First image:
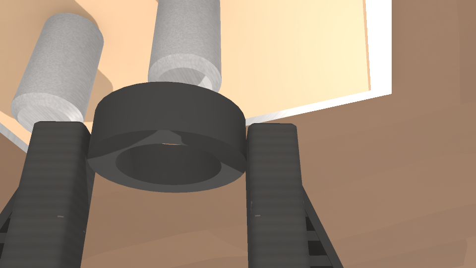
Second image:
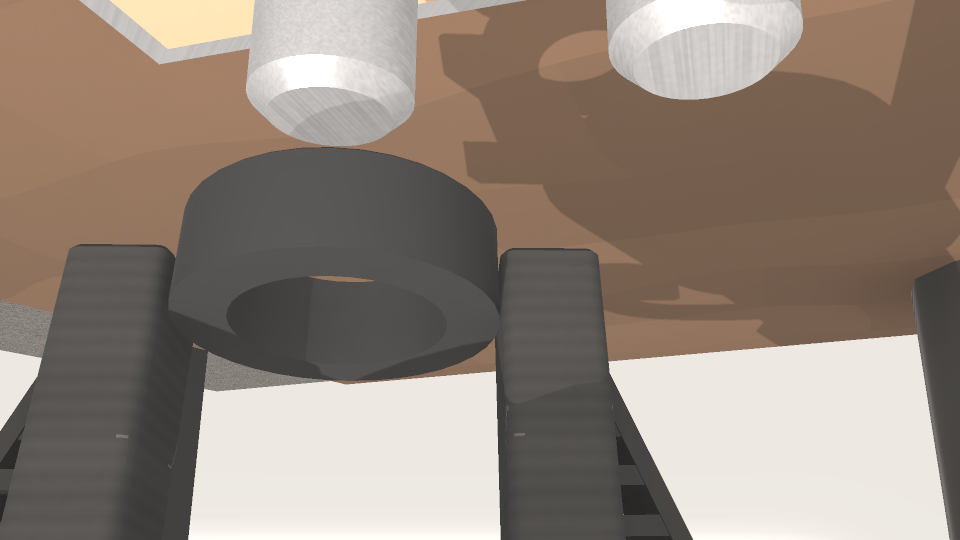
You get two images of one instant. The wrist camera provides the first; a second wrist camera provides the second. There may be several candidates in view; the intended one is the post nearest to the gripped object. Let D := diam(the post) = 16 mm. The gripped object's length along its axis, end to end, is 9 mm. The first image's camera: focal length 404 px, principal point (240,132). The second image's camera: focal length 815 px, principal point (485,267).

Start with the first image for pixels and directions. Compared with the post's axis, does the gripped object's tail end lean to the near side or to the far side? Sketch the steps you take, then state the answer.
If it were straight, the gripped object would be seen about 51° from end-on
It's seen about 61° from end-on
Its tail end leans 61 - 51 = 10° to the far side, so its leading end points to the near side
Answer: far side

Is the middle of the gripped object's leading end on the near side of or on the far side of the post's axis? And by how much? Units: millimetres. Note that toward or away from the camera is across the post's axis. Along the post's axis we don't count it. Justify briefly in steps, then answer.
The first image: leading end at (172,123), post at (184,88)
The second image: leading end at (345,236), post at (330,118)
Let g be the gap along the axis, d the offset away from the first image's camera, and s the offset to the right in the first image
s ≈ -2.0 mm
In the first image it looks 6.9 mm out along the axis: 0.72 g + 0.7 d + 0.01 s = 6.9
In the second image it looks 10.7 mm out along the axis: 0.89 g - 0.46 d + 0.02 s = 10.7
Solving: g = 11.2 mm, d = -1.6 mm
Answer: 1.6 mm to the near side

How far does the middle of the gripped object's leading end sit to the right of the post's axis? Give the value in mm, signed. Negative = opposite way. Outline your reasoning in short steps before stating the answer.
Leading end at (172,123), post at (184,88)
Gap along the axis ≈ 11.2 mm
Pushed straight on, it lands at (175,82)
Its miss has a component of 9.4 px left
Scale that way ≈ 4.76 px/mm
Offset = 9.4 / 4.76 = 2.0 mm
Answer: -2.0
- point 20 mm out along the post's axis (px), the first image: (179,166)
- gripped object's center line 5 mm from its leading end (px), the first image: (170,146)
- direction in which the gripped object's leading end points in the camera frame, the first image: [-0.02, -0.88, 0.47]
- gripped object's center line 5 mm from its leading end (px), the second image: (341,283)
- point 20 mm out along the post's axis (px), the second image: (317,322)
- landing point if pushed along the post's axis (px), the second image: (351,127)

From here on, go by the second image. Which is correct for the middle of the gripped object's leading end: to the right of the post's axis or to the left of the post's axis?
right
